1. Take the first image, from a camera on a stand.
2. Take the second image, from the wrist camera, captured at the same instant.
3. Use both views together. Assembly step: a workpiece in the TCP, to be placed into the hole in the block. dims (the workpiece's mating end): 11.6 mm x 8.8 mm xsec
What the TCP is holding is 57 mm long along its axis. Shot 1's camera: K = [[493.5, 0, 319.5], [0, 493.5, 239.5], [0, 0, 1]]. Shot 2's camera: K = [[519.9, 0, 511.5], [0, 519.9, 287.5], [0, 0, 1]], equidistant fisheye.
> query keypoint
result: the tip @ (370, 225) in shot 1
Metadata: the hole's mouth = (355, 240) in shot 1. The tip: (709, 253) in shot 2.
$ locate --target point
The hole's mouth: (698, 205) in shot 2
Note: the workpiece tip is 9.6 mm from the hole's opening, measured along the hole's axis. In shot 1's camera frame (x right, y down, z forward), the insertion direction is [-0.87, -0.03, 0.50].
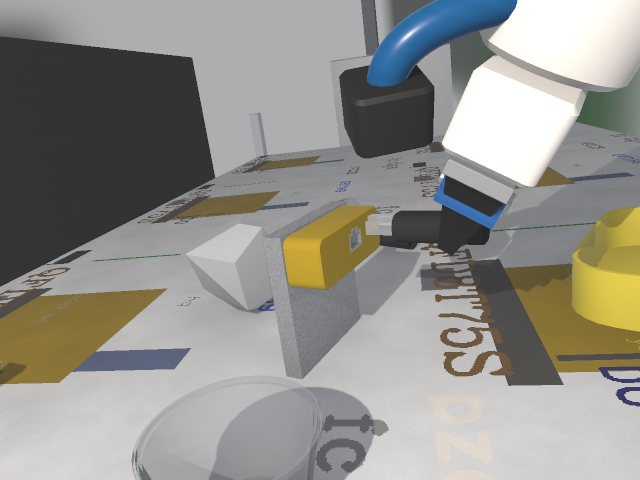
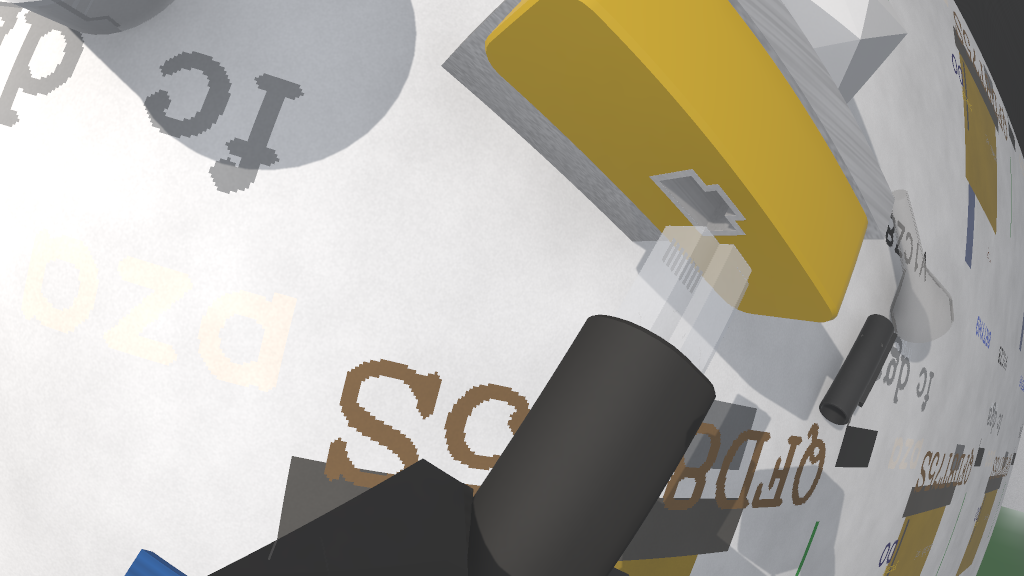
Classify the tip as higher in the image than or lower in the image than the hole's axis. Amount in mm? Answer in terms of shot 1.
Higher, 7.6 mm

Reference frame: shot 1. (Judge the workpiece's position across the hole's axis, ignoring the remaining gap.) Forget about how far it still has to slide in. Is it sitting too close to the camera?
Yes

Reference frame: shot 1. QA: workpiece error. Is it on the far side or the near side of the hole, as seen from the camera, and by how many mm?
Near side, 3.5 mm

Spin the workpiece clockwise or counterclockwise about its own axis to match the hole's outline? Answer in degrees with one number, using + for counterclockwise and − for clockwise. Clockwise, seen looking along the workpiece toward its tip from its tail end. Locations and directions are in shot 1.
4

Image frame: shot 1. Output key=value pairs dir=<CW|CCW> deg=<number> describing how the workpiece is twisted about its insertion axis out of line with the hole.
dir=CW deg=4
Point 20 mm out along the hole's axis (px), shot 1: (391, 241)
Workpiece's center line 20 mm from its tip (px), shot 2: (634, 391)
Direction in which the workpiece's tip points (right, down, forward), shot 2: [0.54, -0.82, 0.20]
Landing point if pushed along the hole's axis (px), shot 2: (737, 197)
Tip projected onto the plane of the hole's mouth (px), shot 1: (353, 225)
